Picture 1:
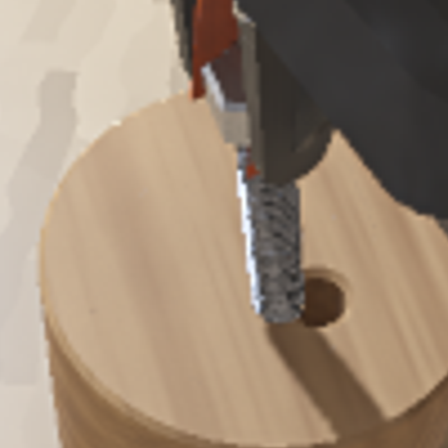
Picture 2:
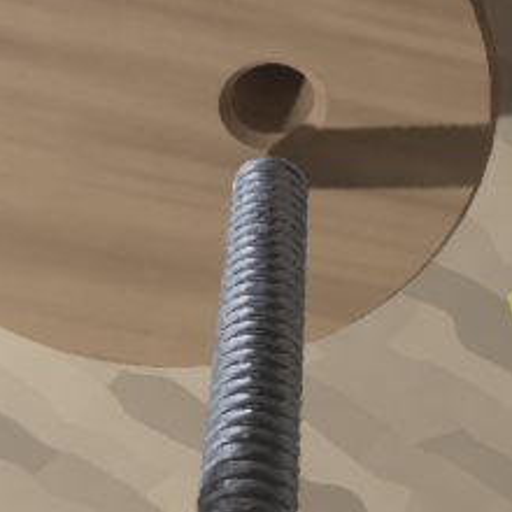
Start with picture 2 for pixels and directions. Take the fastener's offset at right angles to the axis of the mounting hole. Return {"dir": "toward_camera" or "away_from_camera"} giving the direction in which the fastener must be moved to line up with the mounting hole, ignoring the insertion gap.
{"dir": "toward_camera"}

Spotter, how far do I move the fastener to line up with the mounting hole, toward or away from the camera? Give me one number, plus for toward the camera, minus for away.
+9.1 mm

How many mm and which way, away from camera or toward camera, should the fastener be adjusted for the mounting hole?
9.1 mm toward the camera.

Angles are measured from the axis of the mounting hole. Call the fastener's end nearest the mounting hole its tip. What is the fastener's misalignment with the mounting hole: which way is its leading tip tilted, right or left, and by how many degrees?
Right, 4 degrees

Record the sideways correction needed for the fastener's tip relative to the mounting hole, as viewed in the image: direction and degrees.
Left, 4°

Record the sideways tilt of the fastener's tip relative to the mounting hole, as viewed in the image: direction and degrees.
Right, 4°

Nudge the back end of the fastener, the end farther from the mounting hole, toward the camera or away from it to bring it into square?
Toward the camera

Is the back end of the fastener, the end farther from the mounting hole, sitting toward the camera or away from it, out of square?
Away from it
